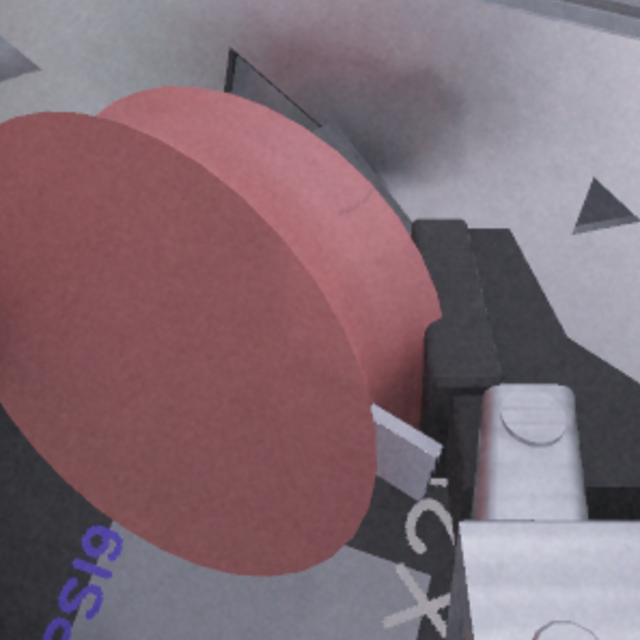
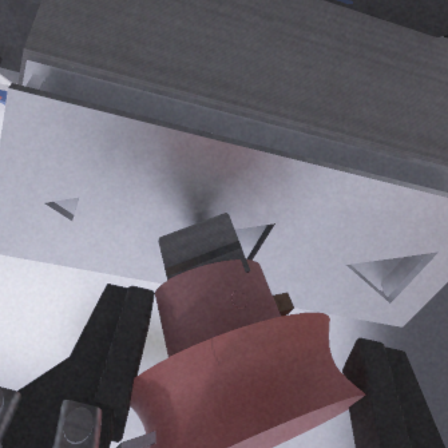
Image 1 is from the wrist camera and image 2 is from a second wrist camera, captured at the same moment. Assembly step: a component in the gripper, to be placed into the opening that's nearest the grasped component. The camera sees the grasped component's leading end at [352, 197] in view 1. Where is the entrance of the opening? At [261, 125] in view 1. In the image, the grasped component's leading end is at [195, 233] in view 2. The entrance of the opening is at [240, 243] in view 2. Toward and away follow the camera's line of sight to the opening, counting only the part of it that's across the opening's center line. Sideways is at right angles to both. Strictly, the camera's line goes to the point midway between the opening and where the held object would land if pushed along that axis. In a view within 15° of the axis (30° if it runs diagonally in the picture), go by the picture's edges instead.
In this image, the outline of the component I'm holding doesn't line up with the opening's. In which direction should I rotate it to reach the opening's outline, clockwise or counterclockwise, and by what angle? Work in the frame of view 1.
Counterclockwise, 2.0°.
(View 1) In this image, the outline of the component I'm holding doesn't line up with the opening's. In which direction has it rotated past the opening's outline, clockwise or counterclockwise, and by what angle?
Clockwise, 2.0°.
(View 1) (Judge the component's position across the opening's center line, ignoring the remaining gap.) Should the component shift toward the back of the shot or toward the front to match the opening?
Toward the front
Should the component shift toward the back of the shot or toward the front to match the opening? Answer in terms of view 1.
Toward the front
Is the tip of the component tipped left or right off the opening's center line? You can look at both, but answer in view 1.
right
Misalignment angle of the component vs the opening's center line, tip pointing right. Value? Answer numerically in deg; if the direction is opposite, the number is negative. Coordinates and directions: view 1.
20.1
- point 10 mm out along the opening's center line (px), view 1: [238, 155]
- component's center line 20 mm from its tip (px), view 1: [270, 248]
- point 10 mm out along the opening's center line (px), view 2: [244, 278]
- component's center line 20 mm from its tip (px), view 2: [221, 317]
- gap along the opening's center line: 4 mm
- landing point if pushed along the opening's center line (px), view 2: [195, 220]
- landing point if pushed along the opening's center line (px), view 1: [357, 183]
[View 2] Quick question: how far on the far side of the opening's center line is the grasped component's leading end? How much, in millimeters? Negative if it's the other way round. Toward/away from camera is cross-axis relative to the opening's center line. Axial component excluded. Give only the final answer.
-11
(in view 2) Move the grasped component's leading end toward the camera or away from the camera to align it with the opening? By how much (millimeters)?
11 mm away
